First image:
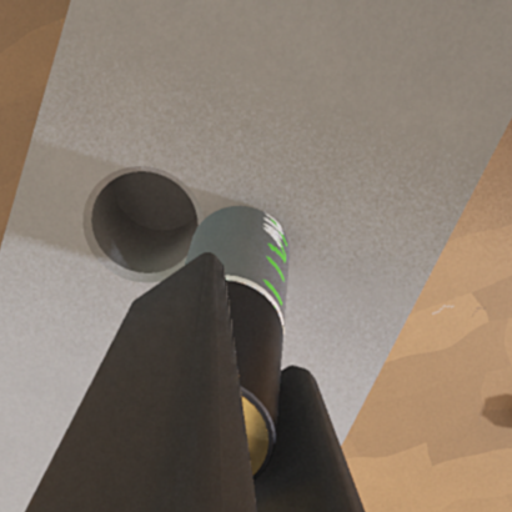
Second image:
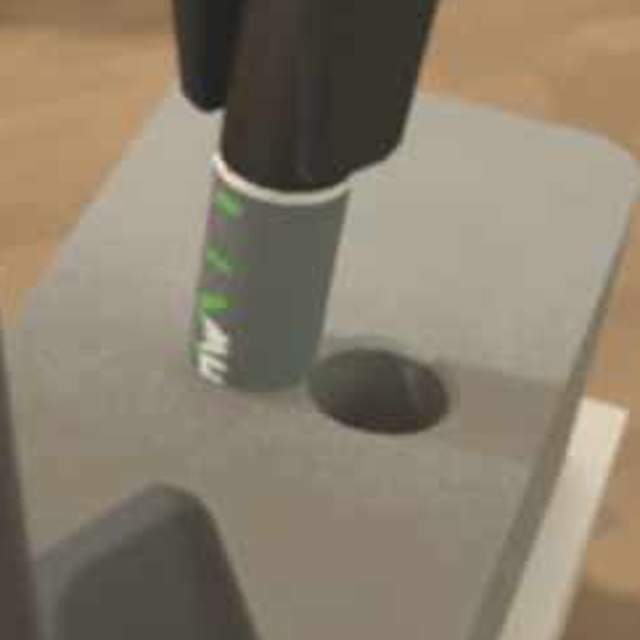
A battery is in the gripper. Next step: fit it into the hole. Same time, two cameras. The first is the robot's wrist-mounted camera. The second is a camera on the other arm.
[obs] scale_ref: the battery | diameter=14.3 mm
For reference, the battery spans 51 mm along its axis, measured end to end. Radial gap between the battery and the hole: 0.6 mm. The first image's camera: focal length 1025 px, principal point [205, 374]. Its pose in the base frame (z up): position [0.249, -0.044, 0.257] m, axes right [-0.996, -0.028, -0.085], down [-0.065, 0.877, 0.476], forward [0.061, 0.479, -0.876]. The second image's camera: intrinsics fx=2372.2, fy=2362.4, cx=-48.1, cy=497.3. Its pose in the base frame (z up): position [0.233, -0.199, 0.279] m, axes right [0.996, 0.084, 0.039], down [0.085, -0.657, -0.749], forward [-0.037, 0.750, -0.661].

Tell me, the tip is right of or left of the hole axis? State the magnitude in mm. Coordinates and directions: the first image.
14.4 mm right
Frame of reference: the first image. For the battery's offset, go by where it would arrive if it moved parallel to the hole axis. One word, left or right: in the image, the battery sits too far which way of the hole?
right
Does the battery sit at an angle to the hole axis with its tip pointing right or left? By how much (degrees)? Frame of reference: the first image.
1 degree right
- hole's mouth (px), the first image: [143, 226]
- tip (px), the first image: [240, 252]
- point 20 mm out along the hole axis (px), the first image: [121, 281]
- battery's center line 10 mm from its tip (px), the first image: [234, 280]
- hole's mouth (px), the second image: [379, 384]
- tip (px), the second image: [251, 354]
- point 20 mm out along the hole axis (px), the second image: [410, 234]
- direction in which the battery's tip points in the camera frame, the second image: [-0.06, 0.76, 0.65]
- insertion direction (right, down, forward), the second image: [-0.04, 0.75, 0.66]
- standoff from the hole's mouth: 0.3 mm
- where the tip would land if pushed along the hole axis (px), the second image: [251, 356]
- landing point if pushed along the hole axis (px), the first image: [240, 251]
